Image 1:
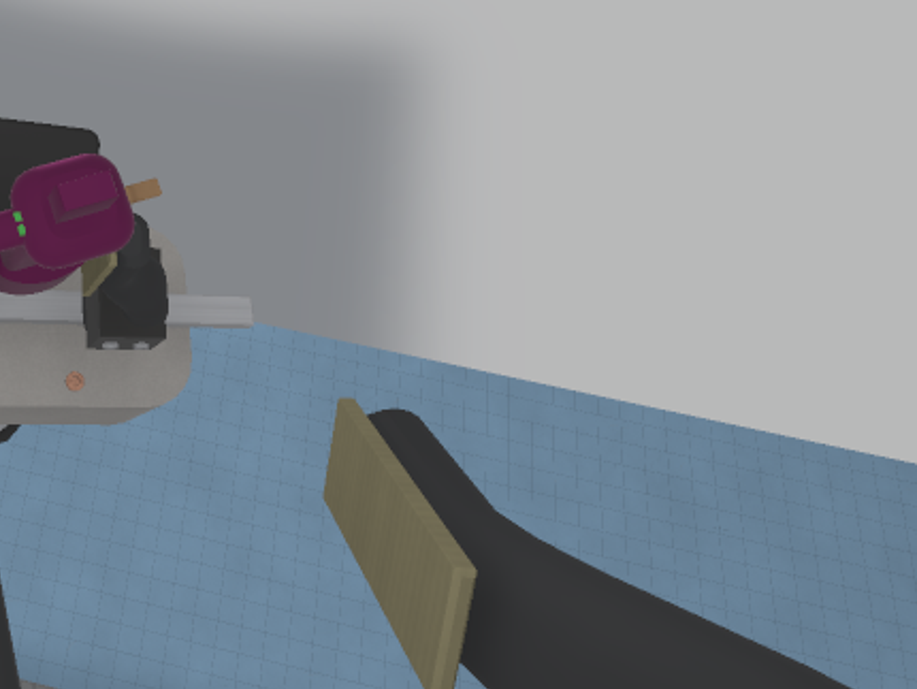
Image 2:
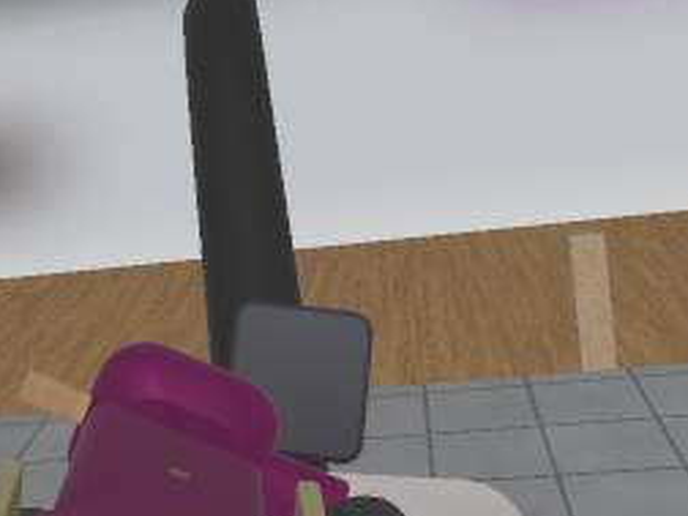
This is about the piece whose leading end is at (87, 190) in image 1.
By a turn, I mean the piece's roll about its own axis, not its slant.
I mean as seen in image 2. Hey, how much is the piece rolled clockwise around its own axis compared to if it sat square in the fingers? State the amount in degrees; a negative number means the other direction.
18
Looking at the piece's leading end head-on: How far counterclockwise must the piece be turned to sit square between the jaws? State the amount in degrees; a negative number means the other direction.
-18
